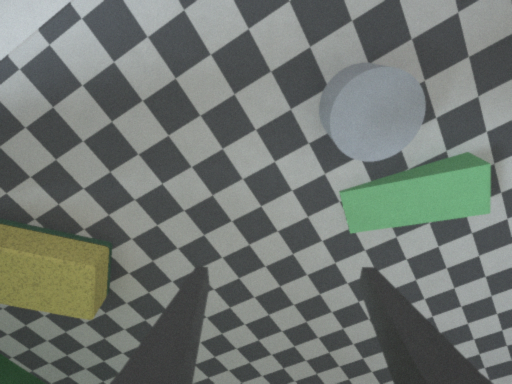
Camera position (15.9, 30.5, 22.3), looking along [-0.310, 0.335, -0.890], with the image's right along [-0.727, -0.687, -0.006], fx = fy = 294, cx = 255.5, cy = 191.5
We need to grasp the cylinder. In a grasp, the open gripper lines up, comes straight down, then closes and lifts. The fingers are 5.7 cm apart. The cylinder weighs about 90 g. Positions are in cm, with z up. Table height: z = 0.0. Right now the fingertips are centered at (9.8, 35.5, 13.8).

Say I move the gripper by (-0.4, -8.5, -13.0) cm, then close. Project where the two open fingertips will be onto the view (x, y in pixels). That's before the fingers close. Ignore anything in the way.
(321, 72) and (406, 72)

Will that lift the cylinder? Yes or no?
No

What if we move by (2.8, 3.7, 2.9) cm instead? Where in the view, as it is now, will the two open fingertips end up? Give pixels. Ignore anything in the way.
(45, 362) and (233, 362)
